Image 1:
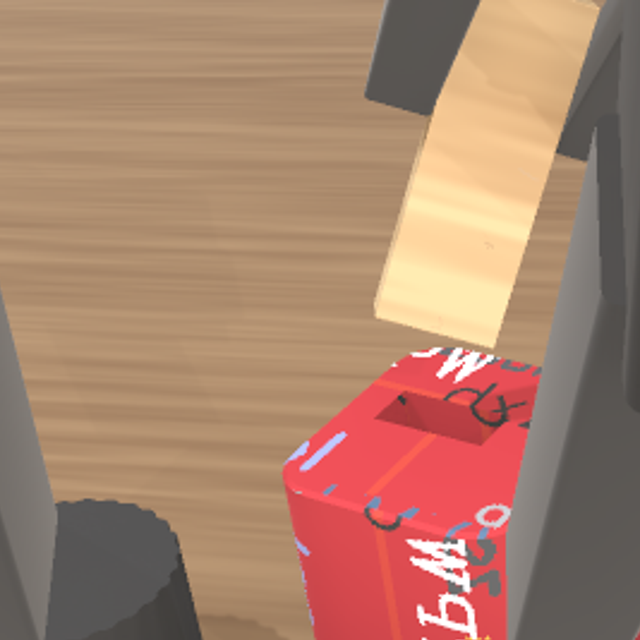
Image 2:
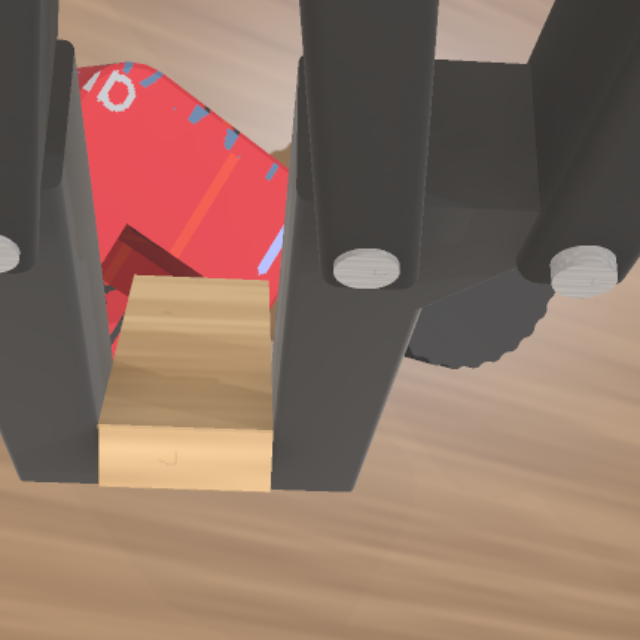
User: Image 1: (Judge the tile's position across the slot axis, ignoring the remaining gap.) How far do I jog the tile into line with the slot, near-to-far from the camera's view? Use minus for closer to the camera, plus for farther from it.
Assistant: -0.7 mm
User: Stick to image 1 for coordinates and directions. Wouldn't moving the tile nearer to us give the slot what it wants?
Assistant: Yes
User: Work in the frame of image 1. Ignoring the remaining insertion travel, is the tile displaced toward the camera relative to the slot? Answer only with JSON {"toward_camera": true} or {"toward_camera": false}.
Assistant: {"toward_camera": false}
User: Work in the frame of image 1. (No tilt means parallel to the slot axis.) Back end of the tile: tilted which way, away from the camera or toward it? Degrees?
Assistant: Away from the camera, 12°
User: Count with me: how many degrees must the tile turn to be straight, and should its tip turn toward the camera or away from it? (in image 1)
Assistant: 12 degrees, away from the camera.
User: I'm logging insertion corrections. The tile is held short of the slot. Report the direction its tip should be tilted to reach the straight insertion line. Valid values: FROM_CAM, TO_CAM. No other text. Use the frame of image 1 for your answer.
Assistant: FROM_CAM
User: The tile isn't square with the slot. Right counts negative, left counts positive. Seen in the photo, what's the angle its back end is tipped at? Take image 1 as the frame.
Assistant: -24°
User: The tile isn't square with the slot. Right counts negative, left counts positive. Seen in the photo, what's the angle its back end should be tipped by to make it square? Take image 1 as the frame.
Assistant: 24°
